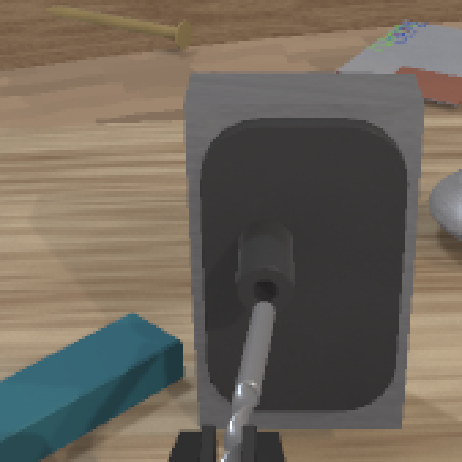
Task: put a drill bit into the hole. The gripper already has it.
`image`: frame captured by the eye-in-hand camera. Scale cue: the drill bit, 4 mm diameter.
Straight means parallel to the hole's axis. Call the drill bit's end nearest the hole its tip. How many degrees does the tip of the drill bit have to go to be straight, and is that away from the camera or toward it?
5°, toward the camera

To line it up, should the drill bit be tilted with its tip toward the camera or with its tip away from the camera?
Tilt it 5° with its tip toward the camera.

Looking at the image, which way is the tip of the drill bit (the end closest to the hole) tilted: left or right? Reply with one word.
right

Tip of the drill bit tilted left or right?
Right

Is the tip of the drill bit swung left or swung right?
It's swung right.
